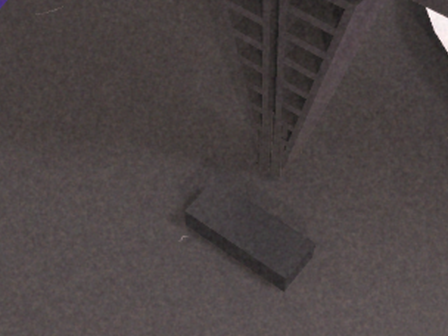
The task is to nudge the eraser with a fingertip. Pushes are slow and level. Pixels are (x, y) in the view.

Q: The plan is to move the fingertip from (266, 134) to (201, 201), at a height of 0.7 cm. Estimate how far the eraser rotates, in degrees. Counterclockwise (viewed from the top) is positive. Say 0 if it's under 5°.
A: 31
